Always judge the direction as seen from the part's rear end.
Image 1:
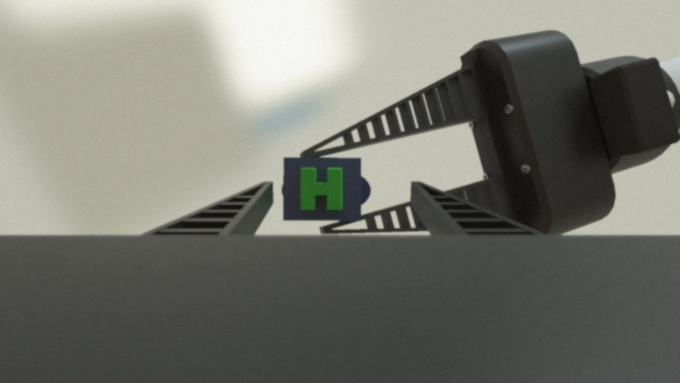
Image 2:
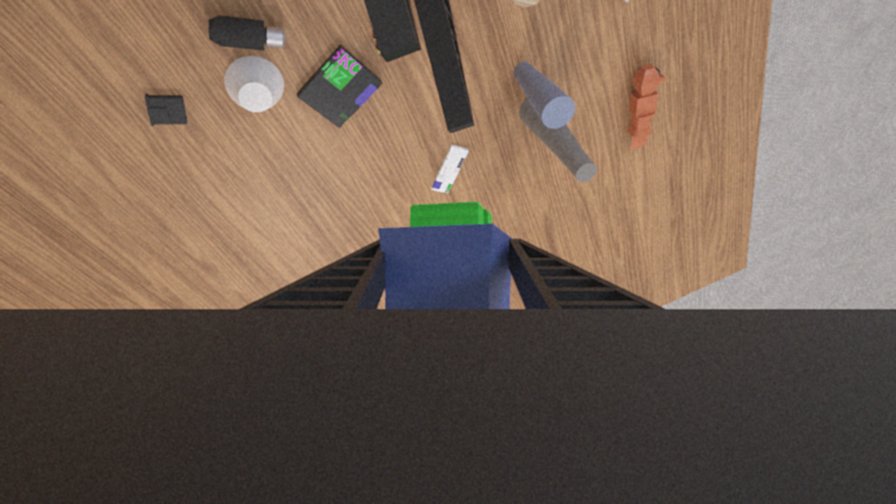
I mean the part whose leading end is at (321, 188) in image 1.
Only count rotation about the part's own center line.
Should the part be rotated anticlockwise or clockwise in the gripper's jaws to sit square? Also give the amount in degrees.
Clockwise, 15°
